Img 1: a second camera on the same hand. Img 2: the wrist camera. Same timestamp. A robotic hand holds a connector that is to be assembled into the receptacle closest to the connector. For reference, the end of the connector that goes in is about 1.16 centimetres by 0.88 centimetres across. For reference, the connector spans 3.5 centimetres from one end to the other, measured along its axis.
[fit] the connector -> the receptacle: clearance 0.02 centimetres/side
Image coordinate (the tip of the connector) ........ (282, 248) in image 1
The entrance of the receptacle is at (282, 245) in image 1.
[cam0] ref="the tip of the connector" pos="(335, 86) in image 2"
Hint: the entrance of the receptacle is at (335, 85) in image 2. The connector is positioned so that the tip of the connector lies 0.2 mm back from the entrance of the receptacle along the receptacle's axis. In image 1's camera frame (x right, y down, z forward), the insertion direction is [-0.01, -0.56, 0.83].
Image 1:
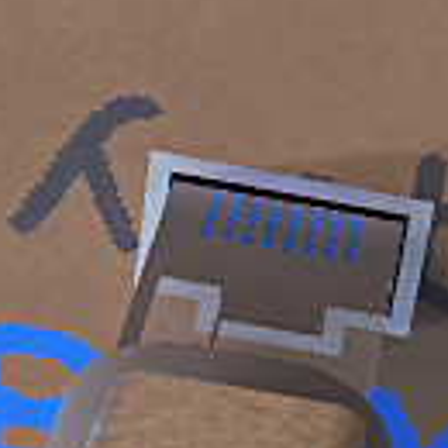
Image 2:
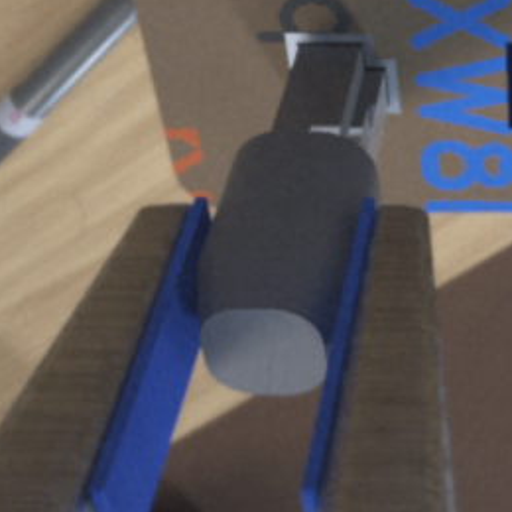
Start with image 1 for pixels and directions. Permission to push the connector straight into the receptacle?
Yes. It's lined up and straight, so slide it straight in.
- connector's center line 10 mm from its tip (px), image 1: (245, 381)
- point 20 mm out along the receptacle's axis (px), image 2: (299, 220)
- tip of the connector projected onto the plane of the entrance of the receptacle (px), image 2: (336, 85)
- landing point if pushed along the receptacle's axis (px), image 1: (282, 246)
